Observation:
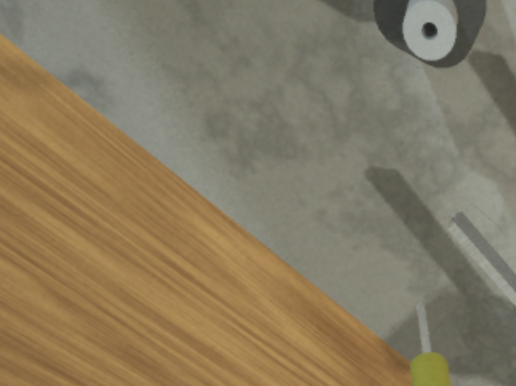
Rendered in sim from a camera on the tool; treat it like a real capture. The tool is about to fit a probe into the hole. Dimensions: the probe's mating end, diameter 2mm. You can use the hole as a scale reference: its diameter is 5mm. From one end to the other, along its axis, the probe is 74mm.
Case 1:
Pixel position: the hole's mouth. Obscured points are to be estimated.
(429, 31)

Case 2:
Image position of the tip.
(419, 300)

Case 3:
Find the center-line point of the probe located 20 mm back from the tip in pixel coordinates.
(426, 349)

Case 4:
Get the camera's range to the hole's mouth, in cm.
22.8 cm

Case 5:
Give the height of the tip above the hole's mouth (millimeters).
85.0 mm

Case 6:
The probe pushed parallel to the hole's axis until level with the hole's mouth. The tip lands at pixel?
(437, 150)

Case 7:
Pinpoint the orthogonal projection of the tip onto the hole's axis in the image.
(405, 165)

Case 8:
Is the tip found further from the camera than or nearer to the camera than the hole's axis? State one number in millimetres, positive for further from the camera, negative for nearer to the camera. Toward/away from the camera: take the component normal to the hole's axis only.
36.3

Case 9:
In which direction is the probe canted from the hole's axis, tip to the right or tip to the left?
Left

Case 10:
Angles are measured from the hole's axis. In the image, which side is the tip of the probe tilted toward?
Left

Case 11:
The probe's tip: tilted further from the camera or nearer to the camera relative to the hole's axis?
Further
